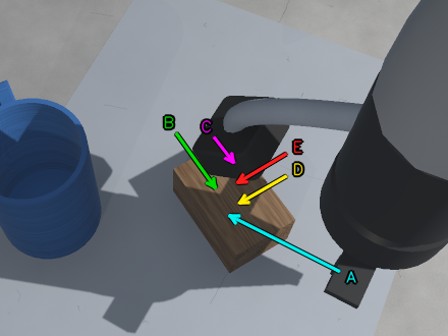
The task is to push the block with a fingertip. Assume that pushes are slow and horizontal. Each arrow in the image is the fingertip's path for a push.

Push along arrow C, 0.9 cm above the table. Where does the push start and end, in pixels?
From (214, 137) to (233, 162)

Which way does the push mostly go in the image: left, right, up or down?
down

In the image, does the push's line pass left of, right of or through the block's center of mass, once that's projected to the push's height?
Right of it

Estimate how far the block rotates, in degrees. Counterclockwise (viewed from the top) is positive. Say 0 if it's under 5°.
-8
